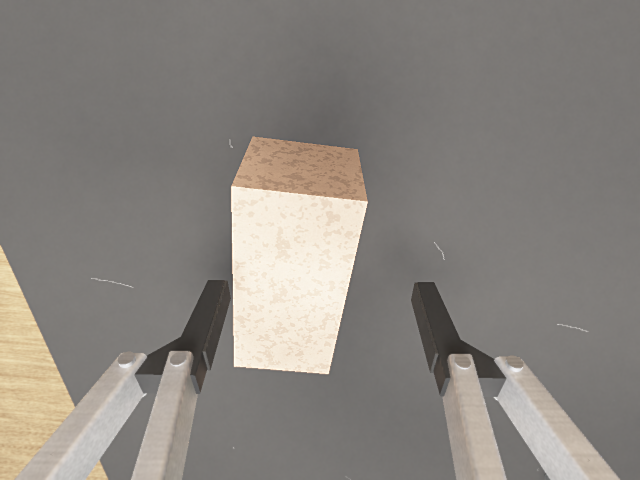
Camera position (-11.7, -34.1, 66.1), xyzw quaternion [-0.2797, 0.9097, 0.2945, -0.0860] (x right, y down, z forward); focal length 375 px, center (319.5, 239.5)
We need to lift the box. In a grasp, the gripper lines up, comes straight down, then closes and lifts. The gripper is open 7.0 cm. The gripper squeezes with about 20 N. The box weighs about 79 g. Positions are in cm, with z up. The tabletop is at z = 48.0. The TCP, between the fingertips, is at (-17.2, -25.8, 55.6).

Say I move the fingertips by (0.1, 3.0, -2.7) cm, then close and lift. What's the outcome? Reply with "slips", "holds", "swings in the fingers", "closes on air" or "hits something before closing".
holds

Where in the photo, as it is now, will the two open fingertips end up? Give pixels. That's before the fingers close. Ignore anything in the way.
(211, 288) and (358, 289)

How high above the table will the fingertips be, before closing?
4.9 cm
